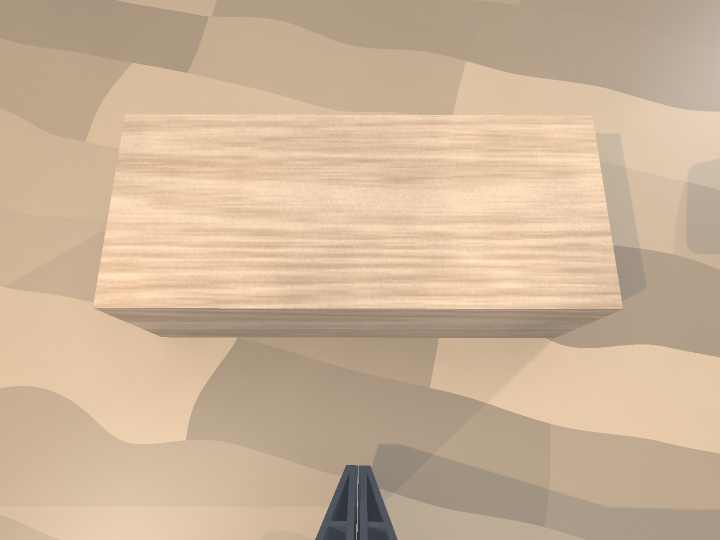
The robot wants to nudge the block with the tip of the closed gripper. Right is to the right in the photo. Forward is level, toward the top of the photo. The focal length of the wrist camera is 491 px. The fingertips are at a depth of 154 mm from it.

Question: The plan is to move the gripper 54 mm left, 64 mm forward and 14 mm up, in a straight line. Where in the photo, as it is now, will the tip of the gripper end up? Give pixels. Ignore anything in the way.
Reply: (193, 278)

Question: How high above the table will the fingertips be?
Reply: 29 mm

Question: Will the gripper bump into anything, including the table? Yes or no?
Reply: Yes
